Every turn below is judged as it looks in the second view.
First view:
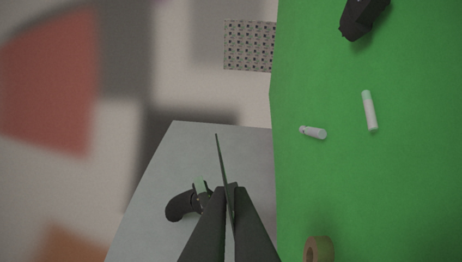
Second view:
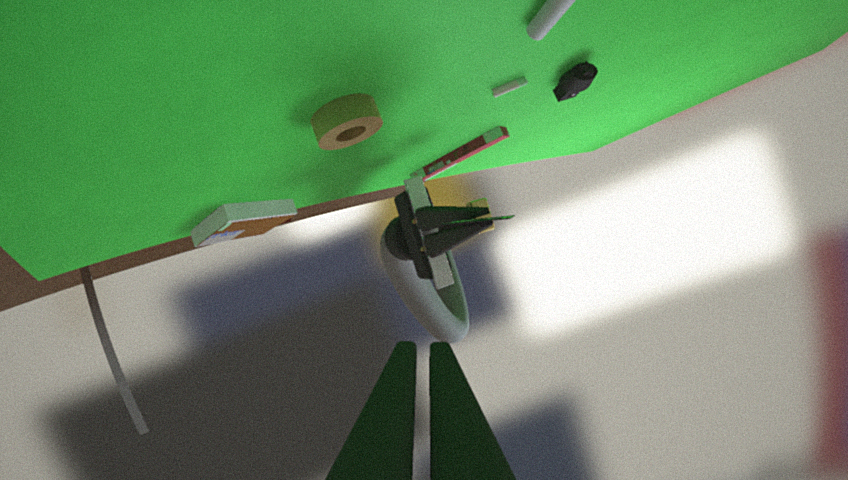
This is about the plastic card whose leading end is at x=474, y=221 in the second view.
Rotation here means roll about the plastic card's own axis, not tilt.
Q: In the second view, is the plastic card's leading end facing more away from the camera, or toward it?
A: toward

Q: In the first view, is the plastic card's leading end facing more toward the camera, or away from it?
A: away

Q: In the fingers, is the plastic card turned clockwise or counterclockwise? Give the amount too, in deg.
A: clockwise, 11°
